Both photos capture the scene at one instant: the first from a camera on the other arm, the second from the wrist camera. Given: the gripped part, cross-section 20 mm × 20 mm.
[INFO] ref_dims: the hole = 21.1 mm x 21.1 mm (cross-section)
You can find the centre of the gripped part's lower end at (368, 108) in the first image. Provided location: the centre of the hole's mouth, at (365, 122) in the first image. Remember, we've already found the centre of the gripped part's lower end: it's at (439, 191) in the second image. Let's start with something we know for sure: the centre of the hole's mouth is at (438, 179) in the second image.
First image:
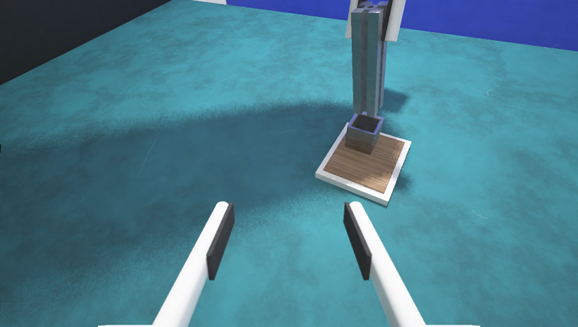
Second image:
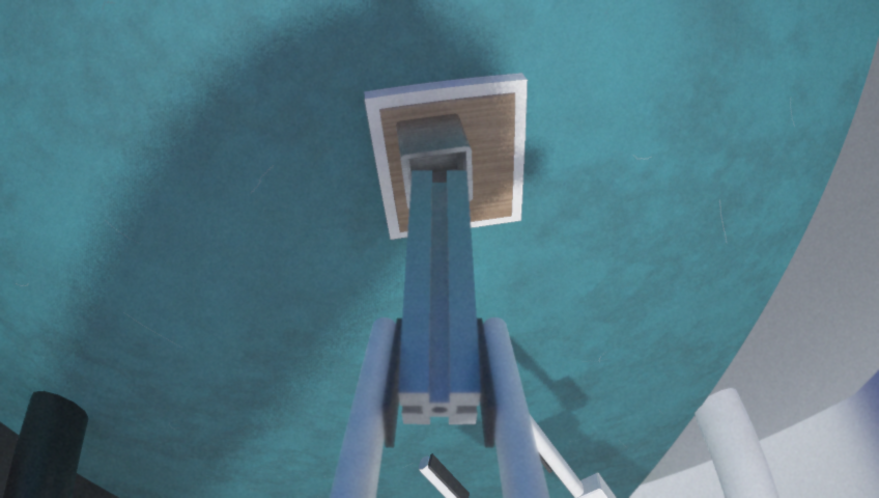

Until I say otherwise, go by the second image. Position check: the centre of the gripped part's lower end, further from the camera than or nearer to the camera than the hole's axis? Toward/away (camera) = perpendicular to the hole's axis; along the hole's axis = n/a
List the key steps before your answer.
The second image: leading end at (439, 191), hole at (438, 179)
The first image: leading end at (368, 108), hole at (365, 122)
Let g be the gap along the axis, d the offset away from the second image's camera, and s the offset to the right in the second image
s ≈ -0.7 mm
In the second image it looks 4.7 mm out along the axis: 0.6 g + 0.8 d = 4.7
In the first image it looks 12.1 mm out along the axis: 0.77 g - 0.63 d - 0.06 s = 12.1
Solving: g = 12.7 mm, d = -3.6 mm
Answer: Nearer
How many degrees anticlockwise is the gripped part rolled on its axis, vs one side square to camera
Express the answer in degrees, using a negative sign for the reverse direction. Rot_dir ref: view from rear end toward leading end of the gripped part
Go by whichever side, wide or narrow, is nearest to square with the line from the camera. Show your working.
Across its leading end, its midline runs from (412, 191) to (466, 191)
Square to the camera, that would run from (412, 191) to (466, 191)
So it's rolled about 0°
Answer: 0
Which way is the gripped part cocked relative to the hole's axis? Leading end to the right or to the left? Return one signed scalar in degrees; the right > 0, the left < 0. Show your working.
Leading end at (439, 191)
50 mm back along its center line: (439, 298)
If it were straight, that would be at (462, 293)
The difference has a component of 23.8 px to the left
At about 3.31 px/mm, that's 23.8 / 3.31 = 7.2 mm
Its rear end leans asin(7.2 / 50) = 8° that way, so its leading end points to the right
Answer: 8
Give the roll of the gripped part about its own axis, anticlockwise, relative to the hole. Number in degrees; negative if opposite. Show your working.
Across its leading end, its midline runs from (412, 191) to (466, 191)
Matched to the hole, that would run from (412, 193) to (466, 190)
So it's rolled about 4° clockwise
Answer: -4
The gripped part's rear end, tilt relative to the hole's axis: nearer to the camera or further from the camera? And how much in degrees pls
Further, 1°
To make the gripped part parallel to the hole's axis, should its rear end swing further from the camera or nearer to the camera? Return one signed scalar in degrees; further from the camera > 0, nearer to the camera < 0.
-1
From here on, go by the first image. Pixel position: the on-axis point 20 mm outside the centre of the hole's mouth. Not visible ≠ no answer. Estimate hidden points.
(369, 104)
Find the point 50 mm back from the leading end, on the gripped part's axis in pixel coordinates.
(369, 57)
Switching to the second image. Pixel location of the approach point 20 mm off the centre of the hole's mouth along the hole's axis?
(445, 211)
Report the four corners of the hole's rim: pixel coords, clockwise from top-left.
(409, 161), (463, 153), (465, 196), (414, 203)
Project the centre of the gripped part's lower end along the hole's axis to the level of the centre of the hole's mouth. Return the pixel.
(435, 172)
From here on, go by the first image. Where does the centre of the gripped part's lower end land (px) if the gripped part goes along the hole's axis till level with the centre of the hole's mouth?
(365, 119)
